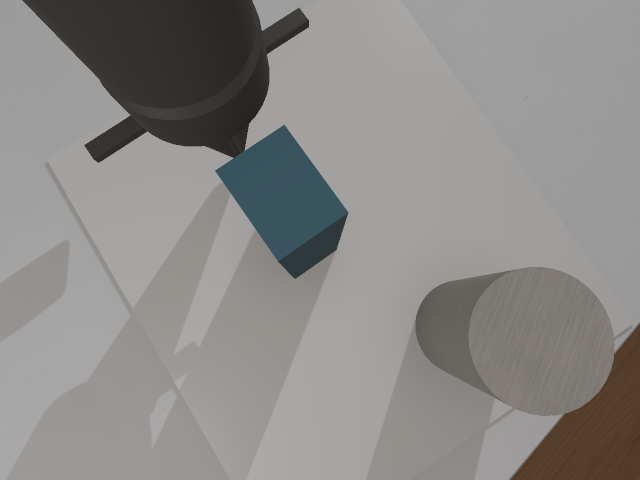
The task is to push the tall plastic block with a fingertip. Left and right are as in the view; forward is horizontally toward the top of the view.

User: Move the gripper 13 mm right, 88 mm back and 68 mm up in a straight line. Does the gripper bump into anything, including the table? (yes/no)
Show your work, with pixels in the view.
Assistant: Path of the gripper's tip: (235, 149) to (231, 272)
Height above the table: 15 mm to 83 mm
After 19 mm, the body of the gripper hits the tall plastic block at (235, 156).
Answer: yes
